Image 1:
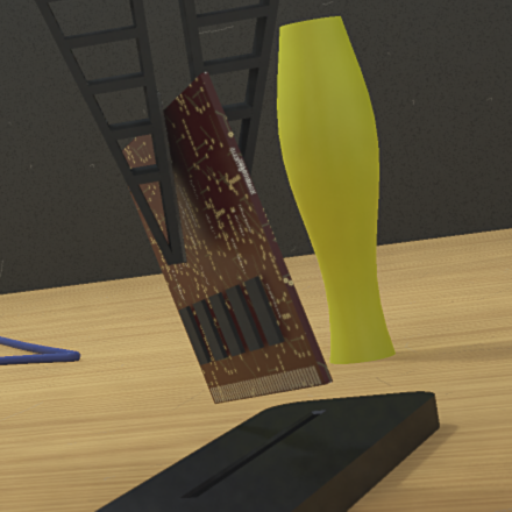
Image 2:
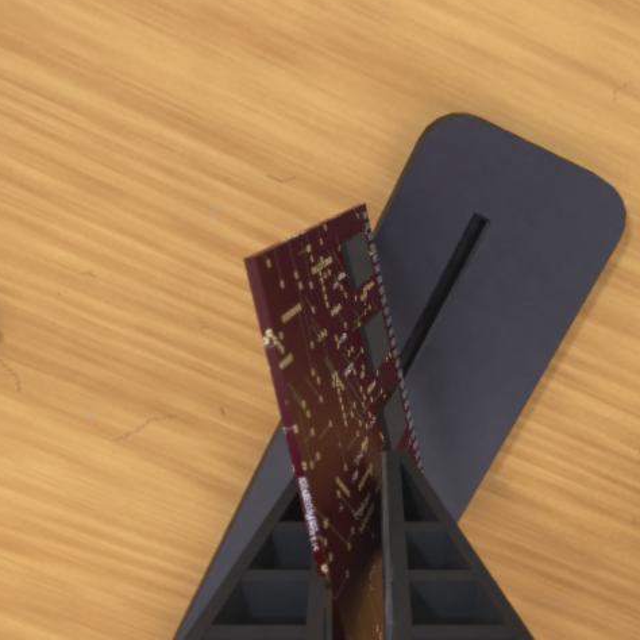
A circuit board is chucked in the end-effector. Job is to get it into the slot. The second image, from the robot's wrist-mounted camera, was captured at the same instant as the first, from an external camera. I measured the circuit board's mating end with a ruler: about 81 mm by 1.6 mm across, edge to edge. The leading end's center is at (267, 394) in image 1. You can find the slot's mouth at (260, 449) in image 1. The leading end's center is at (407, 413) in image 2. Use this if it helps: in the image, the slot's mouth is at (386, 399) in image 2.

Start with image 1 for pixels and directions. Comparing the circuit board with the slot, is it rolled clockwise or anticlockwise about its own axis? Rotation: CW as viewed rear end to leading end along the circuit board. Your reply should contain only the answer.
anticlockwise

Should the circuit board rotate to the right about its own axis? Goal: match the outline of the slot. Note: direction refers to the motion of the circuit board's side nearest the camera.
no
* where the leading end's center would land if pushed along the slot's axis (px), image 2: (404, 390)
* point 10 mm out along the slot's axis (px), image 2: (388, 420)
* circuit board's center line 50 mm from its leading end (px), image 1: (180, 177)
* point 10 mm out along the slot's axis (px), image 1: (253, 403)
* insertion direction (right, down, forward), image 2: [0.00, -0.30, 0.95]
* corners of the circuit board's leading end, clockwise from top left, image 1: (217, 404), (223, 401), (330, 382), (322, 385)

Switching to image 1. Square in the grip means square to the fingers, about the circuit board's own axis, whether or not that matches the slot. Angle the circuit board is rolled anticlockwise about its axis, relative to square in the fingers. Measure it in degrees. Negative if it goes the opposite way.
12.6

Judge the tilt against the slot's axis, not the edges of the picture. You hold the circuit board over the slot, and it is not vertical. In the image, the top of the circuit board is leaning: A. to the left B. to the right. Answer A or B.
A

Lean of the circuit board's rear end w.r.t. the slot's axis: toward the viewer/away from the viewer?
away

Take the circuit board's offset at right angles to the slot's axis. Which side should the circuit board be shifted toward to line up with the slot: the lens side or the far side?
the lens side

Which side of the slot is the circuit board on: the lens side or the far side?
the far side
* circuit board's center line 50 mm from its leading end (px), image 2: (348, 526)
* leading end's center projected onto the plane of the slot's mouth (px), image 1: (275, 445)
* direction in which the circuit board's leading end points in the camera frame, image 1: [0.37, 0.93, -0.07]

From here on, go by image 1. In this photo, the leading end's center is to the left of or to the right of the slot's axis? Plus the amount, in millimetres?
right, 3.3 mm

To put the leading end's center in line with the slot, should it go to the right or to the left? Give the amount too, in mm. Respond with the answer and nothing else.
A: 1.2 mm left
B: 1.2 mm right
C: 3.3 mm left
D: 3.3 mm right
C

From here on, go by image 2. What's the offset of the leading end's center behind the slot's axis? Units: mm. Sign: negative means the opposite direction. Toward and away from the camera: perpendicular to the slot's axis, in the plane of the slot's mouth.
-1.6
